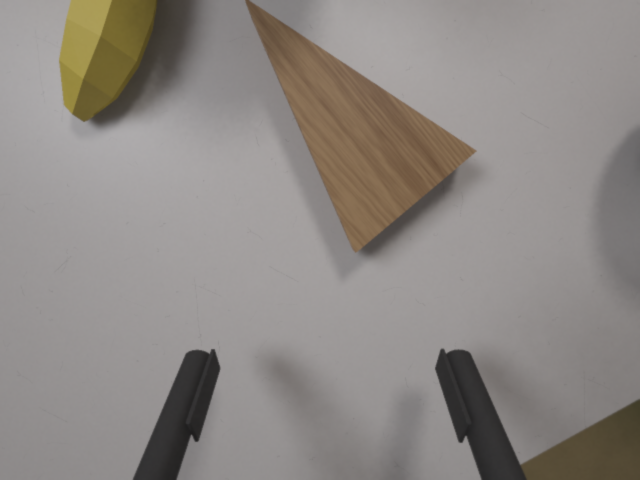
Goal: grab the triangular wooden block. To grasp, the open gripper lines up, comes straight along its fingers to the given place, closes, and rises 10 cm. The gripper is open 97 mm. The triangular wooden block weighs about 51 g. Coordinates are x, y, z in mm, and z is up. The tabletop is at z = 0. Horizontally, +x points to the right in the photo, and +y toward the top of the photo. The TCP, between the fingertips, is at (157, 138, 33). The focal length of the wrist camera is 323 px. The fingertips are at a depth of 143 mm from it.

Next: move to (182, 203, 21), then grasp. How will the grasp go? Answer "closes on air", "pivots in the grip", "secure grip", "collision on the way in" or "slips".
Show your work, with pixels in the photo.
Open fingertips: (277, 212) and (487, 210)
Their height above the table: 21 mm
Way in: clear.
The fingers overlap it by 1 mm from their tips.
They meet a corner or a slope.
That's too steep for friction to hold.
Answer: slips

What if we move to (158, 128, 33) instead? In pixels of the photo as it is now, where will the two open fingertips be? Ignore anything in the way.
(221, 381) and (439, 381)

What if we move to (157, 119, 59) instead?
(195, 438) and (461, 439)

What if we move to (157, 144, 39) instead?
(213, 351) and (442, 351)
